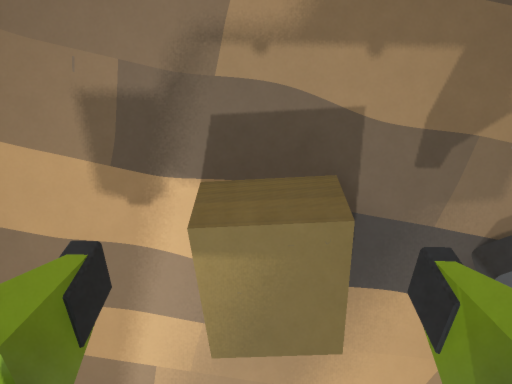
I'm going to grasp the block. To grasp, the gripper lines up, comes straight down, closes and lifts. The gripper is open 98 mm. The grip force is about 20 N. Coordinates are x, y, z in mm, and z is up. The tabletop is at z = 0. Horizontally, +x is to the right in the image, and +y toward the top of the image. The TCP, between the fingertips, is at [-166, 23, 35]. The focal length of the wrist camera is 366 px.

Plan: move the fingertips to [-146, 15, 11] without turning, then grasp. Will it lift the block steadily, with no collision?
Yes.

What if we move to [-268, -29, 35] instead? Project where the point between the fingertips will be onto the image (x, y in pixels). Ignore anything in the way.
[0, 368]

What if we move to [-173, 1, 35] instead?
[239, 315]

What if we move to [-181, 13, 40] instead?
[212, 305]

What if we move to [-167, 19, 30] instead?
[257, 268]

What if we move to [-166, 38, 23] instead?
[260, 211]
